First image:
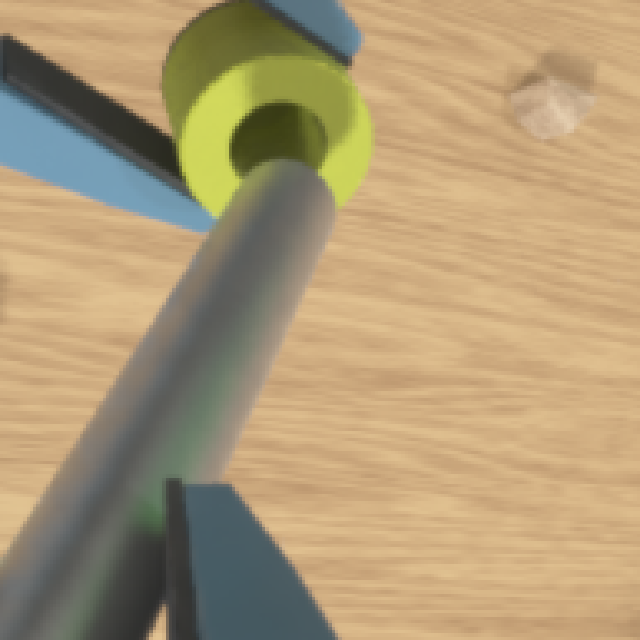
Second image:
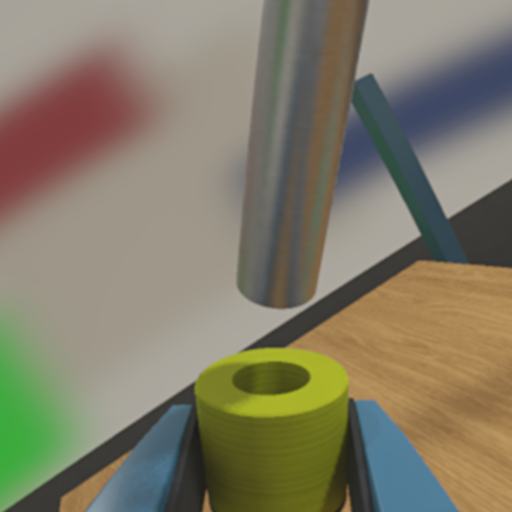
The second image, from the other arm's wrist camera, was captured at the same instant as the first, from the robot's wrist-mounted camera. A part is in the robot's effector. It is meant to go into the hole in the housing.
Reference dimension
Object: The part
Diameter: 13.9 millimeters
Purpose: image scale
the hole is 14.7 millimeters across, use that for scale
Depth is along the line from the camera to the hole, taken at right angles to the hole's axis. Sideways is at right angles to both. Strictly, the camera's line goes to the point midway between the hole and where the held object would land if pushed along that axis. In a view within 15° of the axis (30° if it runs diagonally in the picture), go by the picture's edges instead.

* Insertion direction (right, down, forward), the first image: [-0.07, -0.54, 0.84]
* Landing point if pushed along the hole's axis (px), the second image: [280, 380]
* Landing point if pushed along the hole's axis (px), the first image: [263, 151]
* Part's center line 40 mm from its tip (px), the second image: [307, 58]
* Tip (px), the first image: [285, 208]
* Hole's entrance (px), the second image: [271, 377]
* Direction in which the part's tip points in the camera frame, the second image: [-0.13, 0.70, 0.71]
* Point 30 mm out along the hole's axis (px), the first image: [318, 244]

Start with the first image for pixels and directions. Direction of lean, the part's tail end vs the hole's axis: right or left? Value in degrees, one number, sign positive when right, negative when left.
-18
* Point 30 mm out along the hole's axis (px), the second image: [264, 216]
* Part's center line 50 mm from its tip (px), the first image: [195, 377]

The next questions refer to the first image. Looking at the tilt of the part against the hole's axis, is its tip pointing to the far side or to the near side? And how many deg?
Far side, 13°

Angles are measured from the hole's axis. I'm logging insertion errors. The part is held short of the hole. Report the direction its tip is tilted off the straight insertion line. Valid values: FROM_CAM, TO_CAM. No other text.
FROM_CAM
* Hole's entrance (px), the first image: [278, 148]
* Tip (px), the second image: [276, 283]
